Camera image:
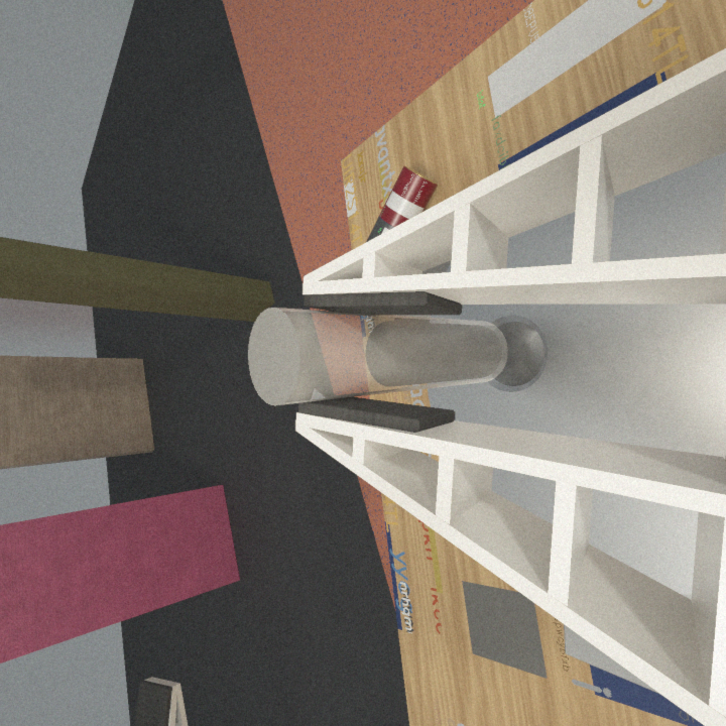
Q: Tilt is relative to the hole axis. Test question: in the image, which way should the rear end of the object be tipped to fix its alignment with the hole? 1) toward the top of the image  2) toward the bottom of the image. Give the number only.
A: 1
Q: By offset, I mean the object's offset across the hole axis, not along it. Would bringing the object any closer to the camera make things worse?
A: No
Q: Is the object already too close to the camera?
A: No
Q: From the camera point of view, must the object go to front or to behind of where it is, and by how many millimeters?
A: To front, 1 mm
